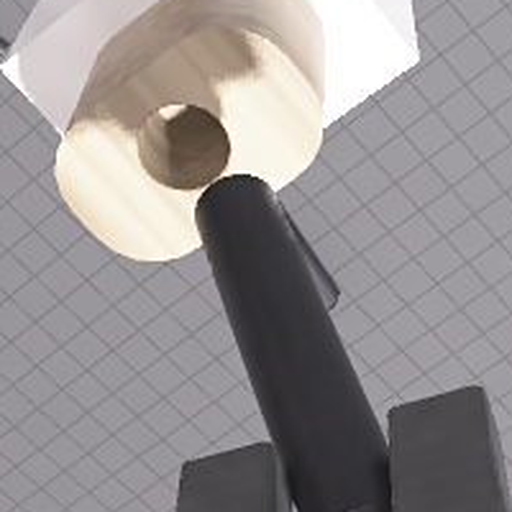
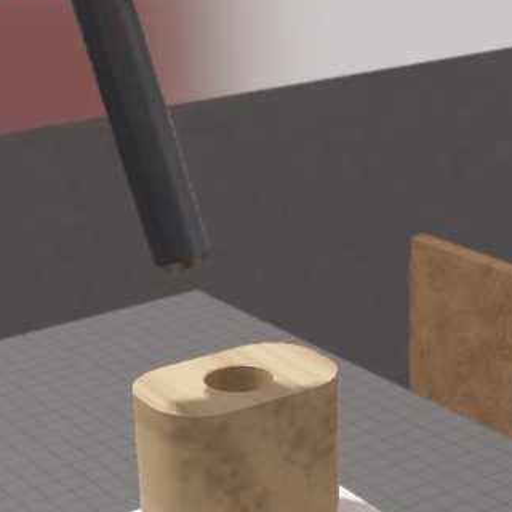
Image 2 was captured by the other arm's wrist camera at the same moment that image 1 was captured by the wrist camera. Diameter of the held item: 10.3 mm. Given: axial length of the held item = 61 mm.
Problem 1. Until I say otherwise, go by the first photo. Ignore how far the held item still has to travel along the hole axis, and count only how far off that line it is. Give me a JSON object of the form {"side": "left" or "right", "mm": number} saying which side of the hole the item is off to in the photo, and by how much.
{"side": "right", "mm": 7.6}

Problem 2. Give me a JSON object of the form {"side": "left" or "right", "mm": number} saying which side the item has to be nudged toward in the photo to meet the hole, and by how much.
{"side": "left", "mm": 7.6}

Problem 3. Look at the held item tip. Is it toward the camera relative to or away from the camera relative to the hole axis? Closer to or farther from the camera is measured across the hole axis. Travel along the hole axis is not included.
Toward

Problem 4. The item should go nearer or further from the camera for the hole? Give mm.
Further, 4.8 mm.

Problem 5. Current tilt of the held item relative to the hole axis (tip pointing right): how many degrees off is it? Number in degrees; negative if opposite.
-16

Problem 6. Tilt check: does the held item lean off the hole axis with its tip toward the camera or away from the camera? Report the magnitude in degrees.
2° toward

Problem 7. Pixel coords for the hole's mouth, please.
[183, 148]

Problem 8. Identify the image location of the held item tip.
[233, 203]

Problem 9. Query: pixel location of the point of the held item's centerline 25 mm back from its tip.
[280, 323]

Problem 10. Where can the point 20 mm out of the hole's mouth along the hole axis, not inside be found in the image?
[167, 216]

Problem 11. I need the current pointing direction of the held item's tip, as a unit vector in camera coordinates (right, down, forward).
[-0.33, -0.54, 0.78]

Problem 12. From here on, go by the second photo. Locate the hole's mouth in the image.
[239, 377]

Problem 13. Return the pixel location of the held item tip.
[185, 265]

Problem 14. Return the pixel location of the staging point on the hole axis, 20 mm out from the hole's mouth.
[234, 274]

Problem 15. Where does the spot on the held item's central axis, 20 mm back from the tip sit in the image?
[151, 156]

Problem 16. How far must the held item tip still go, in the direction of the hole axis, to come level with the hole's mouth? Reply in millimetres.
22.6 mm

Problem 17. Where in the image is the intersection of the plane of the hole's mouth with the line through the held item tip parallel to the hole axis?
[191, 384]

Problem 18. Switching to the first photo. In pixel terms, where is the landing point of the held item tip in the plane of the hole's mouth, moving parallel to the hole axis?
[244, 127]

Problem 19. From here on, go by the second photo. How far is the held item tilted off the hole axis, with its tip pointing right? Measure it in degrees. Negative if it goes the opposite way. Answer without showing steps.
+14

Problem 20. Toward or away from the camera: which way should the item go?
Away from the camera
